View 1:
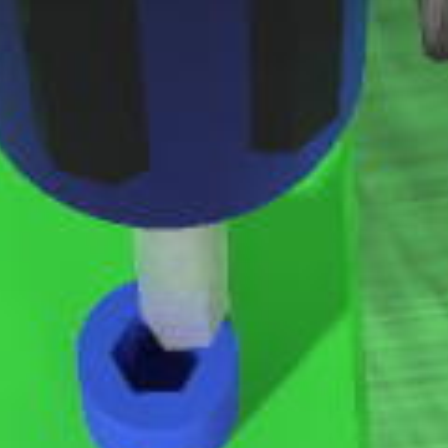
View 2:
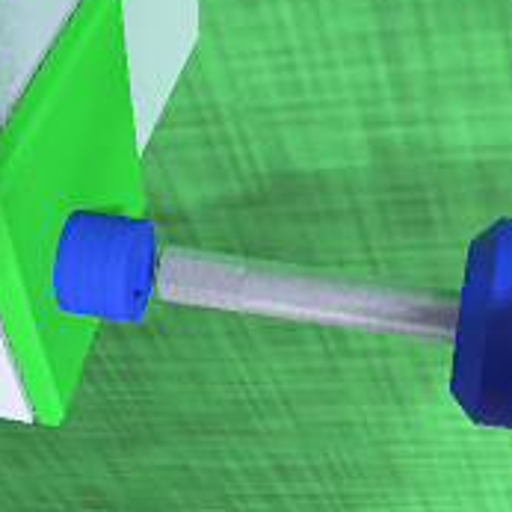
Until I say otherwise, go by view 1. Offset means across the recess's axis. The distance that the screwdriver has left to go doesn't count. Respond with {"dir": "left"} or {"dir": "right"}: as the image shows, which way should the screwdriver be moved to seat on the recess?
{"dir": "left"}
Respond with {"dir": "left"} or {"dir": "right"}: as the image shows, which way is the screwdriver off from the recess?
{"dir": "right"}
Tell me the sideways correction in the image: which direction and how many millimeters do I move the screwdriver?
Left, 2.1 mm
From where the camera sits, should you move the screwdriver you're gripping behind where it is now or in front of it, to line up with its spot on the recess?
In front
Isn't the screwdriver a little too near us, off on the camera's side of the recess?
No
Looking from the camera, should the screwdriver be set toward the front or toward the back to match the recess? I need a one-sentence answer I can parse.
It should be set toward the front.
